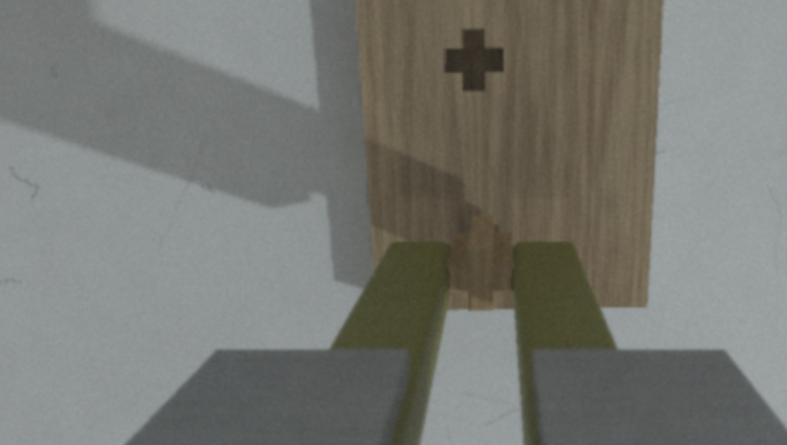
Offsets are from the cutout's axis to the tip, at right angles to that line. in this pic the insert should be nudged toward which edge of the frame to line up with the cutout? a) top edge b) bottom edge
a
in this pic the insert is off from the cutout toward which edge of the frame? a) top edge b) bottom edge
b
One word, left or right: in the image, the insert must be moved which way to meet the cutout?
left
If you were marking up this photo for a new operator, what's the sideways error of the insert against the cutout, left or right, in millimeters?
Right, 2.0 mm
